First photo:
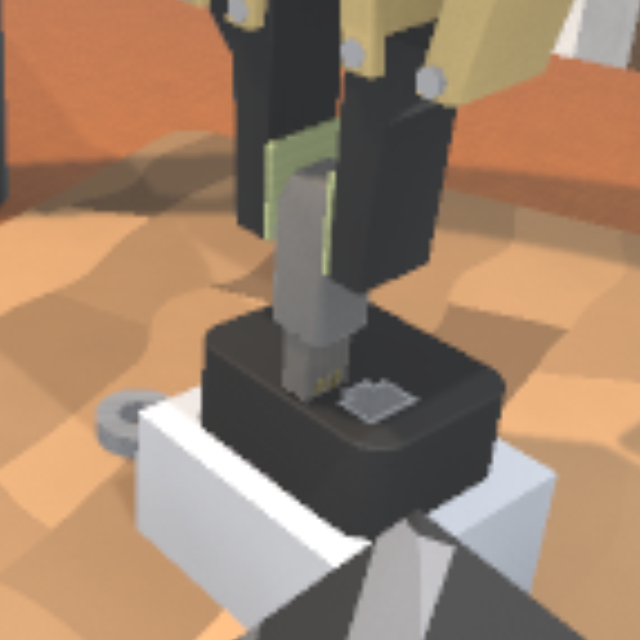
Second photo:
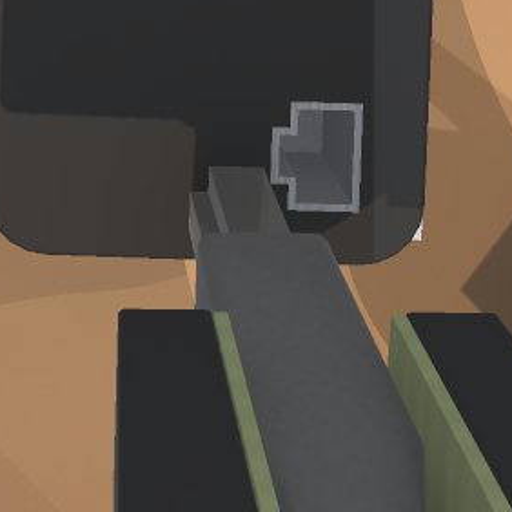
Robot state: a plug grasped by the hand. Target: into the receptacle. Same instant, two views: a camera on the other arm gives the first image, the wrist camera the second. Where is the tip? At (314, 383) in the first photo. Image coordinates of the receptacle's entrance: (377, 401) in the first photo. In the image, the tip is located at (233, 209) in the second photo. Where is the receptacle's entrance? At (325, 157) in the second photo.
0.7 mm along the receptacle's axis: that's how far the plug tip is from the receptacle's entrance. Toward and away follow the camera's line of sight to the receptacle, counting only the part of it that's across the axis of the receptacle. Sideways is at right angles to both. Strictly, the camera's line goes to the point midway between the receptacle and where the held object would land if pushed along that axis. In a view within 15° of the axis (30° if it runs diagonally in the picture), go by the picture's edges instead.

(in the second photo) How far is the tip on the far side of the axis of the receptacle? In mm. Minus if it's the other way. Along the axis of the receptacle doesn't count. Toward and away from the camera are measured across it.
2
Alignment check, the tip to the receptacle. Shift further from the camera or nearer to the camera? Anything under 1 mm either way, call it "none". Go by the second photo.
Nearer
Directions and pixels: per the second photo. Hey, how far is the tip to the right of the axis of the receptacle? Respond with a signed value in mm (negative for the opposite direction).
-13
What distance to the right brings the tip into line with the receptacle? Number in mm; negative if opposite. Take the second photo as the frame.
13
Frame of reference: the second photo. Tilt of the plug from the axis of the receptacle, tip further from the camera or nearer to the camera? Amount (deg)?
5° nearer
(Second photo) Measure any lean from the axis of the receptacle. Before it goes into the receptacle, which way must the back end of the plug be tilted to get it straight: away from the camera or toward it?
The back end must be tilted 5° toward the camera.
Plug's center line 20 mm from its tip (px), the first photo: (320, 300)
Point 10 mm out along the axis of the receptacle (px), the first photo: (383, 358)
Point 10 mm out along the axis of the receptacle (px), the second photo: (347, 195)
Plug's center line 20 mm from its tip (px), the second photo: (270, 321)
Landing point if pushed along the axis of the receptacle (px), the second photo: (232, 206)
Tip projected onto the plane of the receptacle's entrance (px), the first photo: (314, 386)
